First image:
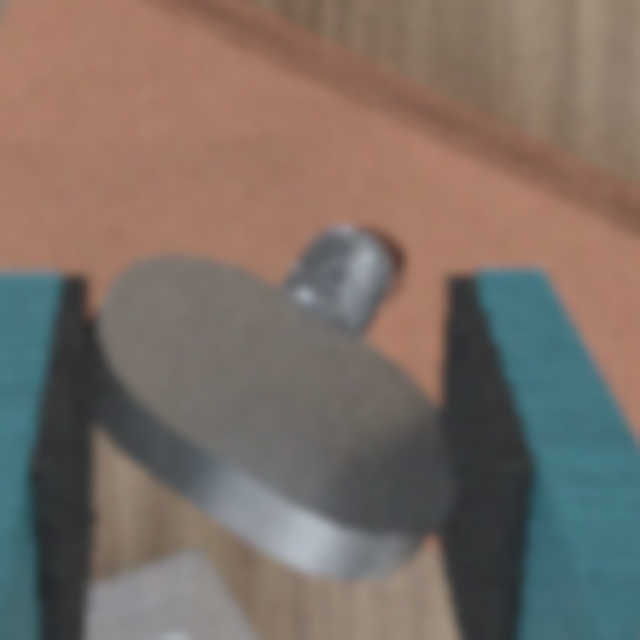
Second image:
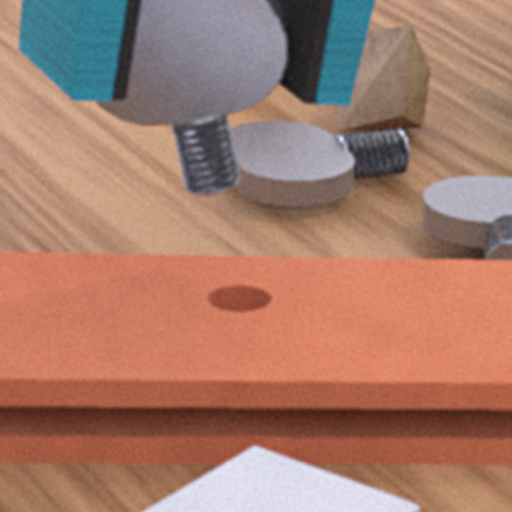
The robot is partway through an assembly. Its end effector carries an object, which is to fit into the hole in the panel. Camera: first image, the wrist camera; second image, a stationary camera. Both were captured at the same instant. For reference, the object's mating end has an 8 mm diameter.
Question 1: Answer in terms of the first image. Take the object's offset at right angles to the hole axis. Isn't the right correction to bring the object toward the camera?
No

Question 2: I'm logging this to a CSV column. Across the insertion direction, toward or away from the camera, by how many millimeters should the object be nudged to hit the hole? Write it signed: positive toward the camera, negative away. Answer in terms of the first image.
-8.1

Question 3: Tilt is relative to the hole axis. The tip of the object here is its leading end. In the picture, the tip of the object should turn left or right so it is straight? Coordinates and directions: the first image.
left

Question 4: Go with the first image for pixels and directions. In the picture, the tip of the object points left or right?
right
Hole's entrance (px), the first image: [361, 267]
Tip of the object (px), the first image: [347, 267]
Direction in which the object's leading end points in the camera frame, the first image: [0.34, -0.31, 0.89]
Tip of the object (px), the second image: [213, 184]
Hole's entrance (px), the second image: [239, 298]
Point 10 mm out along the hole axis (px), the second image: [241, 232]
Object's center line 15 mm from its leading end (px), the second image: [192, 88]
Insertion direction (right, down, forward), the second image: [-0.09, 0.95, 0.29]
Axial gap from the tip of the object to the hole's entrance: 14.2 mm
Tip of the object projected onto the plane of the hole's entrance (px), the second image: [210, 277]
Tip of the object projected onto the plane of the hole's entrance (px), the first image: [354, 189]

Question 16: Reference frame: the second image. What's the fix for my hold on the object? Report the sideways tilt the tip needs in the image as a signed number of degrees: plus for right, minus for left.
-12°
